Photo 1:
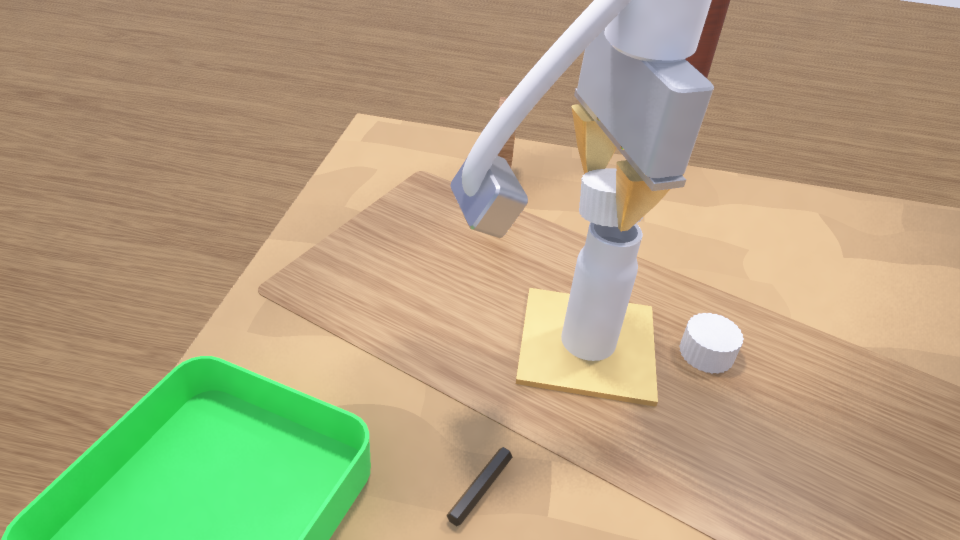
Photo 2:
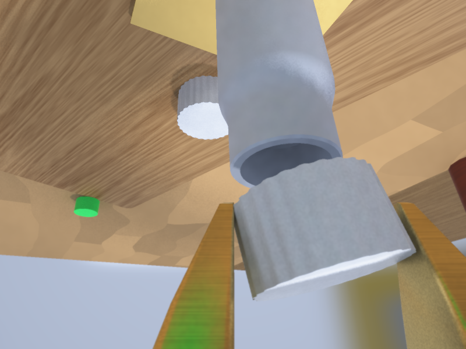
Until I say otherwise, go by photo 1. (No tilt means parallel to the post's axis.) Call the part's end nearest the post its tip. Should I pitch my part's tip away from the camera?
Yes.

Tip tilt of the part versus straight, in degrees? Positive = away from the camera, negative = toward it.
-9°

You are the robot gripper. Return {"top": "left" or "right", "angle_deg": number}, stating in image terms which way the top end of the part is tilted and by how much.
{"top": "left", "angle_deg": 6}

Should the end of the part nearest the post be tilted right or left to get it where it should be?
left

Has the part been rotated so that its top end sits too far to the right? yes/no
no

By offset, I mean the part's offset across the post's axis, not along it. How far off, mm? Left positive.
5.9 mm

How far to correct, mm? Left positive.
-5.9 mm

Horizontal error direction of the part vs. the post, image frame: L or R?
L
